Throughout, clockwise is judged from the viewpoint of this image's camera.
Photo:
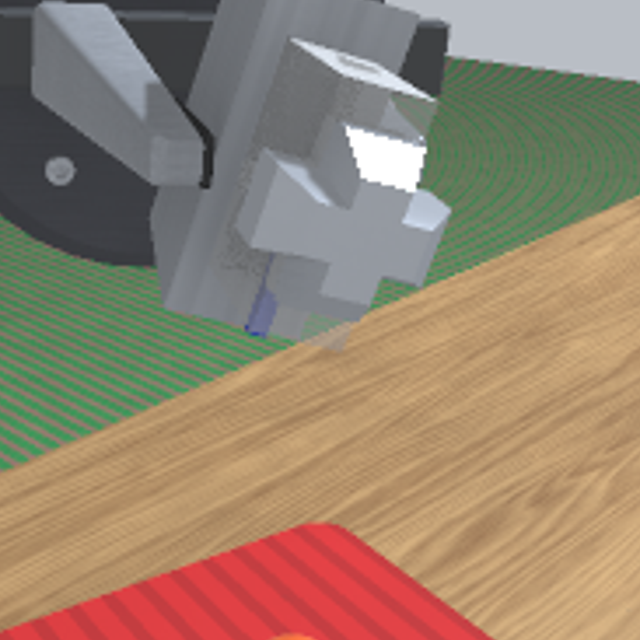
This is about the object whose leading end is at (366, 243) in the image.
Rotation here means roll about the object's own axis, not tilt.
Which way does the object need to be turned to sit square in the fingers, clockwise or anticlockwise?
Anticlockwise
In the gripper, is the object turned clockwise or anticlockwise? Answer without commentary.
Clockwise
